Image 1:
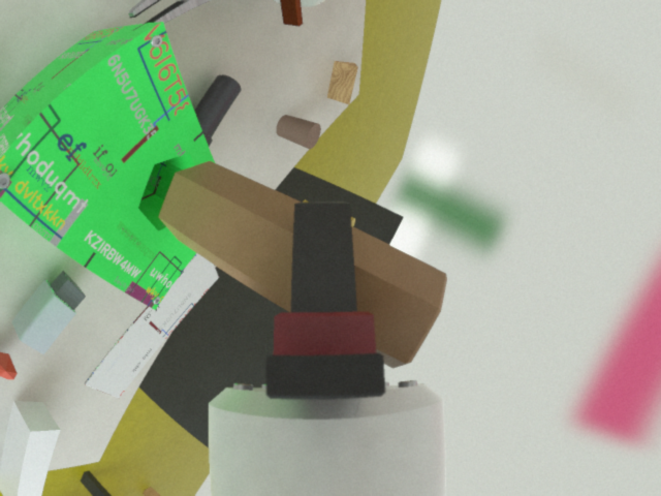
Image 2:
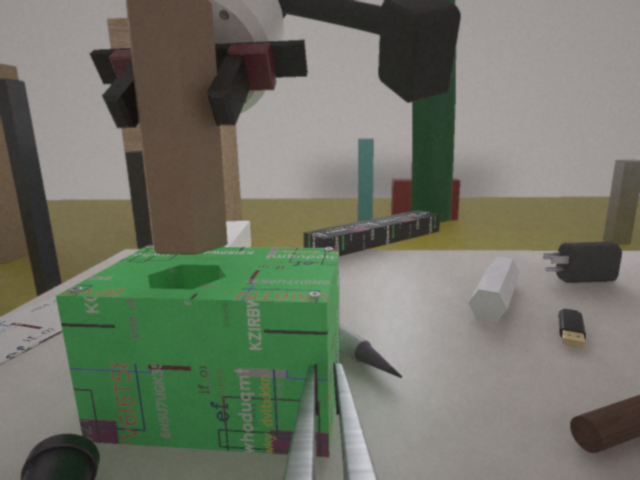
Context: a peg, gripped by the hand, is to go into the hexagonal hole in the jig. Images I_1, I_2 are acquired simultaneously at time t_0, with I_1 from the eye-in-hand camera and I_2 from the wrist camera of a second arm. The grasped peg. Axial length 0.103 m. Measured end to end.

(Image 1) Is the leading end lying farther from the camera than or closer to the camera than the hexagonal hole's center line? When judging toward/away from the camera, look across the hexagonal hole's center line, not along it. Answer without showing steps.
closer
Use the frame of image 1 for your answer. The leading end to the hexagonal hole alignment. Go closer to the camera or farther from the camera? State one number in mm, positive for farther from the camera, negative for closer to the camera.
3.1
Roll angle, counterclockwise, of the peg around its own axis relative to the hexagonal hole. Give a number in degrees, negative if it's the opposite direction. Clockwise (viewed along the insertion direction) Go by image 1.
0
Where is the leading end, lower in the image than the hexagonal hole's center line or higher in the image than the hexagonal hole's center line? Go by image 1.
higher
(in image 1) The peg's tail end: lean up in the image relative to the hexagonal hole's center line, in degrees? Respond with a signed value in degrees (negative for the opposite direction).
0
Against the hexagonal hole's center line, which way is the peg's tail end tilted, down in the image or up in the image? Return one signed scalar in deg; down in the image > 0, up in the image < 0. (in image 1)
0
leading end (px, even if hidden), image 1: (190, 199)
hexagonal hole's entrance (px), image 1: (172, 192)
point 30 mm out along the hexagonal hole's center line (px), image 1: (216, 218)
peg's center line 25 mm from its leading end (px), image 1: (232, 223)
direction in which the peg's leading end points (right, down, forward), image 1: [-0.87, -0.44, 0.23]
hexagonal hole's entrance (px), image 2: (186, 275)
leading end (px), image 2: (190, 245)
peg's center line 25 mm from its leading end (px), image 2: (185, 192)
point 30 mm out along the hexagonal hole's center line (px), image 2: (180, 214)
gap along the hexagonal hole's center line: 15.2 mm
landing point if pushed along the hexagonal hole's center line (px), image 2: (193, 276)
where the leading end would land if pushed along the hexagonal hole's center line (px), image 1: (170, 187)
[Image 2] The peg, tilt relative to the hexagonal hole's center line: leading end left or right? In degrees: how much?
1° left
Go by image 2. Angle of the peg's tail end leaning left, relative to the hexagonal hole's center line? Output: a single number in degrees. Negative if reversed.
-1
